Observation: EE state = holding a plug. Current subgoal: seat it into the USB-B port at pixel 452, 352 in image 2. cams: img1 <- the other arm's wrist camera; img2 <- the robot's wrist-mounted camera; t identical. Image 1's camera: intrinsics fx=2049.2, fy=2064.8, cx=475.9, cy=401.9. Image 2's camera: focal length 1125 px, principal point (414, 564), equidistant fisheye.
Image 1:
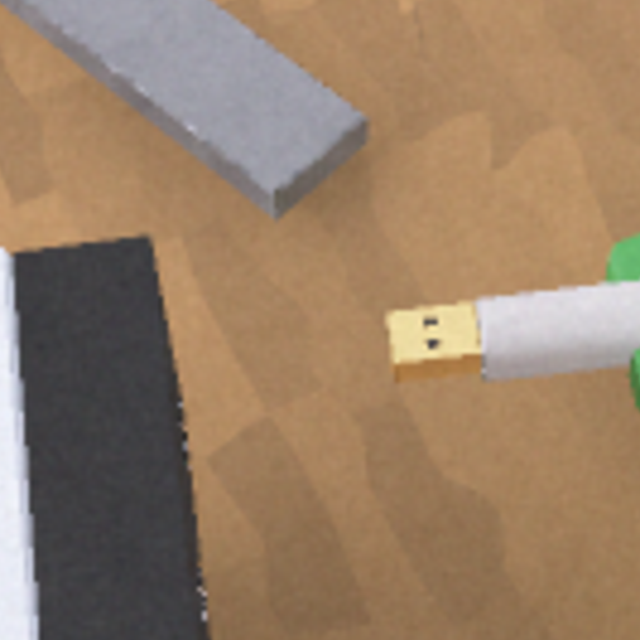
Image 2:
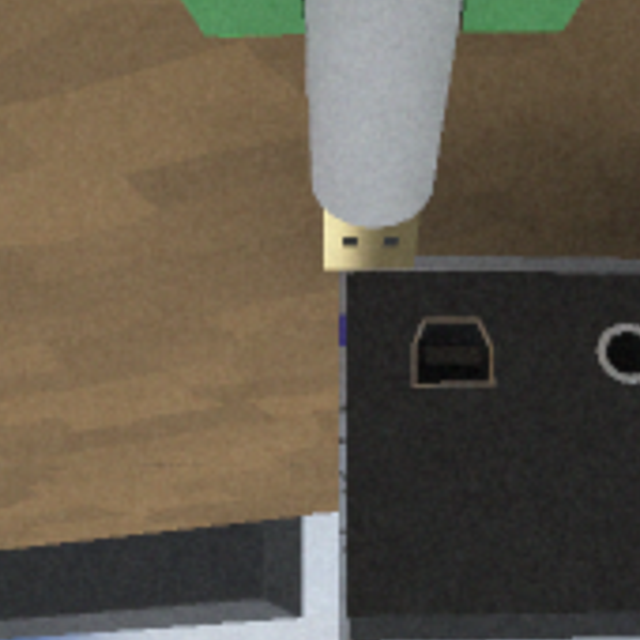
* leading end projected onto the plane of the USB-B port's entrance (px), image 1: (177, 380)
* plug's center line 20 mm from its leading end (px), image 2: (375, 113)
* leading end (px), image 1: (391, 351)
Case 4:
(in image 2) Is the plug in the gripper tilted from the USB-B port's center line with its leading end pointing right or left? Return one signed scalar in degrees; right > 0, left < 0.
-2.2
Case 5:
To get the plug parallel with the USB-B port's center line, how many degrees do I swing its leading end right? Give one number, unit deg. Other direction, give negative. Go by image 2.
2.2
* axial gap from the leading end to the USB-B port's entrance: 29.0 mm
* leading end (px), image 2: (368, 236)
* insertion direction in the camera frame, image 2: [-0.03, 0.24, 0.97]
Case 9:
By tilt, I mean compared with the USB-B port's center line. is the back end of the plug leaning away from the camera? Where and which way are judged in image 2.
no
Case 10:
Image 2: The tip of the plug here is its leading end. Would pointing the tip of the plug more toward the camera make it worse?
No
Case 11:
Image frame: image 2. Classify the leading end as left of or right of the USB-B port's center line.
left
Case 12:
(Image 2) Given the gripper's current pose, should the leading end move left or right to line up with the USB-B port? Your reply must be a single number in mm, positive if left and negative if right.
-9.4
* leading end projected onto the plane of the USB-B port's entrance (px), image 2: (370, 362)
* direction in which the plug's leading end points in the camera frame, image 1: [-0.99, 0.12, -0.06]
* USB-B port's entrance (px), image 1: (185, 446)
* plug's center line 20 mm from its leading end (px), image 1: (536, 334)
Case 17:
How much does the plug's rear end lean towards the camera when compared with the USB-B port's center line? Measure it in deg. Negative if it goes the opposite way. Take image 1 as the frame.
2.5
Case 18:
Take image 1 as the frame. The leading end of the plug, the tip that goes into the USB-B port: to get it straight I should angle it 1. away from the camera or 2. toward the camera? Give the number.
2
